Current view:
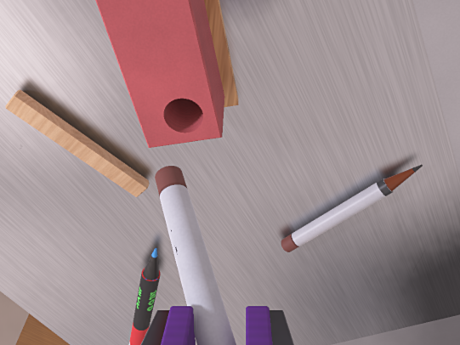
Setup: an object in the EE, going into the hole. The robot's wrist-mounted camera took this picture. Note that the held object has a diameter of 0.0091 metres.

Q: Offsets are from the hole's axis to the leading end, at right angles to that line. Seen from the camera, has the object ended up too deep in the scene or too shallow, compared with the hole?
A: Too shallow

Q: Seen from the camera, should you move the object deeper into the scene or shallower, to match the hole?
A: Deeper

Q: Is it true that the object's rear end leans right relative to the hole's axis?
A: yes

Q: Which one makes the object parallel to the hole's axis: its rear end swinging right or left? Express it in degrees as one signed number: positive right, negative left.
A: -20

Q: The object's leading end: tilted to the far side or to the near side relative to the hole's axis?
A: near side

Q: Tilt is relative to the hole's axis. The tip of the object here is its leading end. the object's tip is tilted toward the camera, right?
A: yes

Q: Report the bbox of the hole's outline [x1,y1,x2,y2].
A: [163, 98, 203, 132]

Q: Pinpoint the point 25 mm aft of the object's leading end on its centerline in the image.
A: (185, 234)

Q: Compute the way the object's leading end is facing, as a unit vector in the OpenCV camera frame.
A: [-0.28, -0.71, 0.65]

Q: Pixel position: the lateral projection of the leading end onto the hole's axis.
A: (170, 178)

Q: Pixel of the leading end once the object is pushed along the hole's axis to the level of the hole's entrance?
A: (181, 111)
